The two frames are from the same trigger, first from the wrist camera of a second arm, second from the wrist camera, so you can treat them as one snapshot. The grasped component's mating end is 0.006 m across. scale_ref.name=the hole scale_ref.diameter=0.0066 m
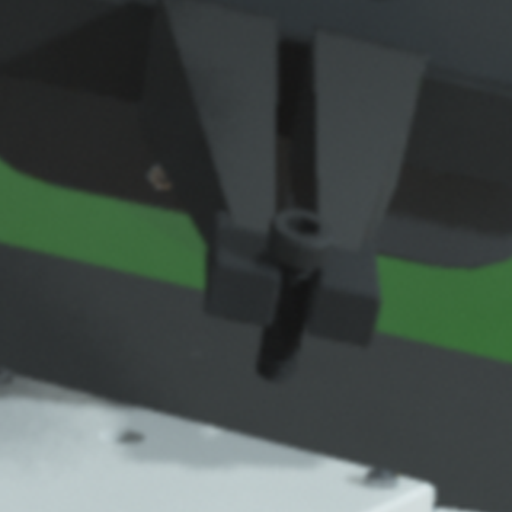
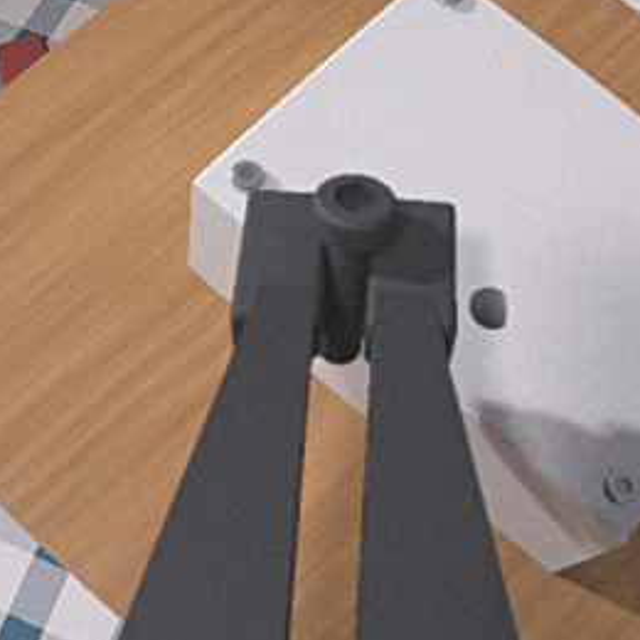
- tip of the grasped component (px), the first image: (274, 372)
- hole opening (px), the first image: (121, 436)
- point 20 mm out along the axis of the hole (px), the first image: (124, 299)
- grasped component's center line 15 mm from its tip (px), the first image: (291, 288)
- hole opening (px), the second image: (491, 308)
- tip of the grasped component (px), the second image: (338, 348)
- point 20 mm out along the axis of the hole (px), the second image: (536, 249)
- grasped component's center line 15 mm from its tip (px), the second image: (348, 265)
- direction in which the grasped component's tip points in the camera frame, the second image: [-0.08, 0.68, 0.73]
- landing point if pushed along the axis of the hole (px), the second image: (330, 367)
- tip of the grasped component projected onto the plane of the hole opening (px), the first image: (272, 422)

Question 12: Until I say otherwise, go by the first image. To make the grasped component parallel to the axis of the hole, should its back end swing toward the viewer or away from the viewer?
away

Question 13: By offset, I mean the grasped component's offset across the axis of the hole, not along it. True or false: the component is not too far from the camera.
False

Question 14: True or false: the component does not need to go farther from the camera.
True
